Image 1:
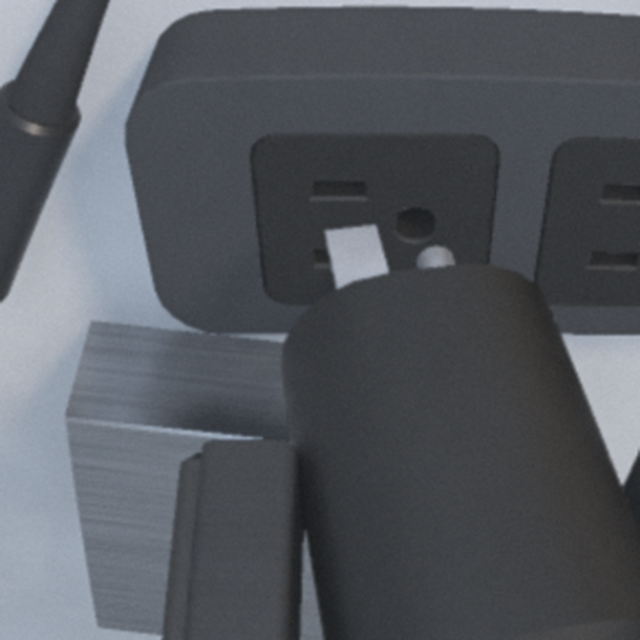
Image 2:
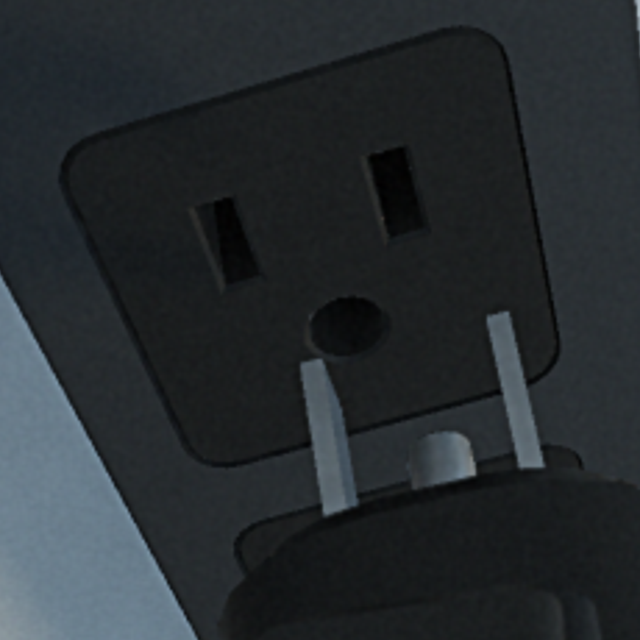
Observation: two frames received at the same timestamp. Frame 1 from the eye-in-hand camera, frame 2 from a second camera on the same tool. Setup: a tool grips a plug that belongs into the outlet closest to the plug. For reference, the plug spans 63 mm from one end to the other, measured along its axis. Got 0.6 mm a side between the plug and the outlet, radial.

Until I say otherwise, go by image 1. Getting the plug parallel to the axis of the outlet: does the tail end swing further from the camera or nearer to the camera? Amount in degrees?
Nearer, 2.2°
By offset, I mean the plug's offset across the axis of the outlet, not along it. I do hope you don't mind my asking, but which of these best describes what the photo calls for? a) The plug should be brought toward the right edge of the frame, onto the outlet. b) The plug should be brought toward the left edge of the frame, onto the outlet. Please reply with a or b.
b
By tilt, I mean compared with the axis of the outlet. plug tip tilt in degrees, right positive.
-10.2
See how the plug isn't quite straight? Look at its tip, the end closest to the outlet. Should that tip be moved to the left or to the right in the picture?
Right
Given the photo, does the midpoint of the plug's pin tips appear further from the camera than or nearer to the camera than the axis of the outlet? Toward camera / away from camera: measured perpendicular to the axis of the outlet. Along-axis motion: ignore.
Nearer
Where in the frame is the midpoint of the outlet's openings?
[374, 225]
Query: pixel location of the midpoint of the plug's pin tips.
[389, 262]
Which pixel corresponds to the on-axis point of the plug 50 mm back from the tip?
[483, 606]
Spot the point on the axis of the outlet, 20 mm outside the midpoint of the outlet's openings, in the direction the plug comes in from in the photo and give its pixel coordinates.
[374, 322]
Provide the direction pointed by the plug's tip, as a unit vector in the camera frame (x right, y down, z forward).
[-0.18, -0.75, 0.63]
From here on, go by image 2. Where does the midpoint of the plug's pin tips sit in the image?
[423, 401]
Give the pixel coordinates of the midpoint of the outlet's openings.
[329, 274]
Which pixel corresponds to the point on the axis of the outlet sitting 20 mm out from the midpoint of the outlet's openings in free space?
[367, 467]
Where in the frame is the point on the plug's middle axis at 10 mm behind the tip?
[447, 521]
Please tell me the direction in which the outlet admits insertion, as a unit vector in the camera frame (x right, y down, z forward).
[-0.14, -0.80, 0.58]
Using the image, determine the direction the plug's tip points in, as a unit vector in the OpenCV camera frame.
[-0.14, -0.89, 0.43]
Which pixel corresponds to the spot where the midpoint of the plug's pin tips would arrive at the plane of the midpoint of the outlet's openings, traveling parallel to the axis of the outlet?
[394, 276]
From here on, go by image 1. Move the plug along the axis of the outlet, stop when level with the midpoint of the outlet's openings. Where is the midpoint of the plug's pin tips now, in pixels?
[388, 200]
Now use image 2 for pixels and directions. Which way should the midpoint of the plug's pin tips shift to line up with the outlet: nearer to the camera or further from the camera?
Nearer
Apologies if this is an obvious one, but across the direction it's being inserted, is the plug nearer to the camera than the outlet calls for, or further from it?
further
